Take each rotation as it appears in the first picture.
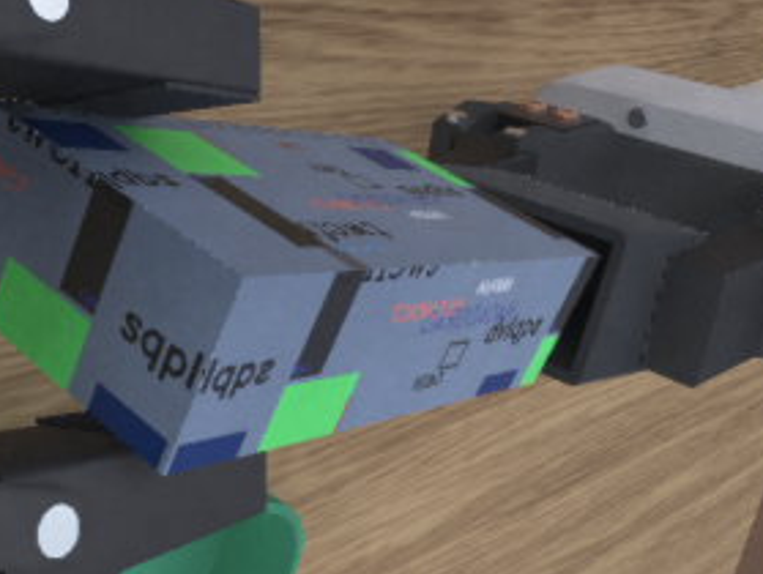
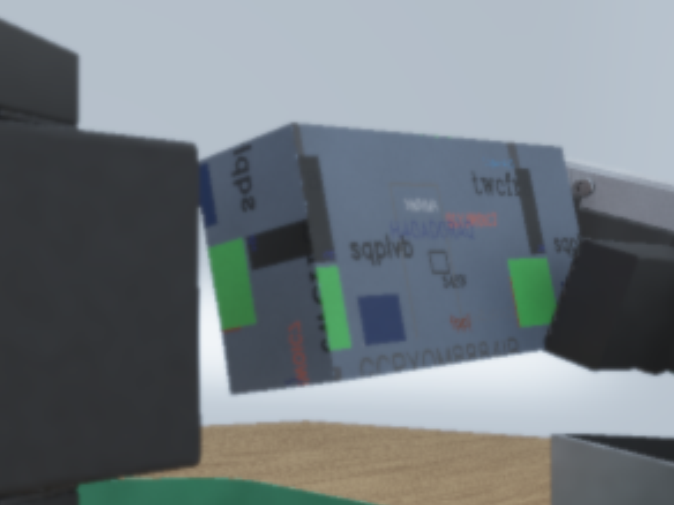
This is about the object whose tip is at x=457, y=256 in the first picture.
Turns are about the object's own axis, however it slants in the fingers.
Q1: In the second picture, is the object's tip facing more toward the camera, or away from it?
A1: toward
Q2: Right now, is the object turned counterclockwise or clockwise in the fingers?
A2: clockwise
